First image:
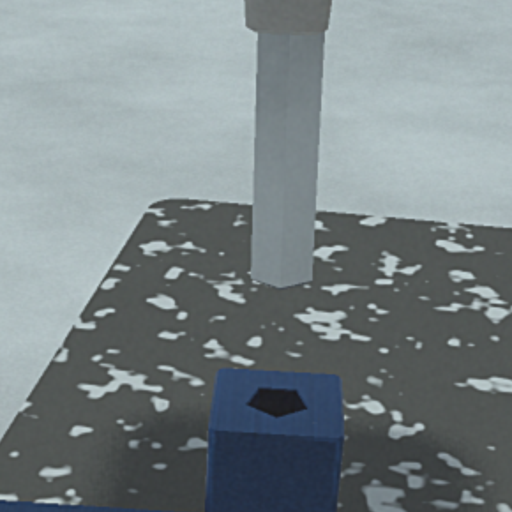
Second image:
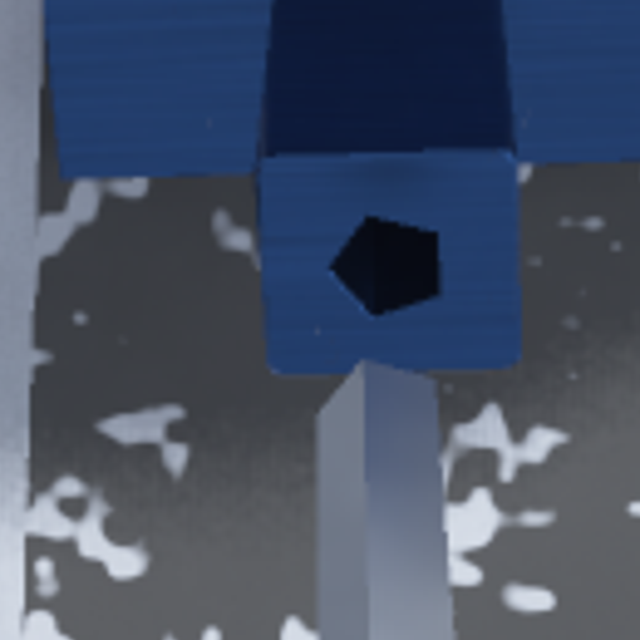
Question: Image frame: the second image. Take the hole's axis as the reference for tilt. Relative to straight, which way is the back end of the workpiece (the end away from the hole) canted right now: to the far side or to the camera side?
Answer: Camera side
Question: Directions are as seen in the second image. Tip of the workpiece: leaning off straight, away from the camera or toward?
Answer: Away
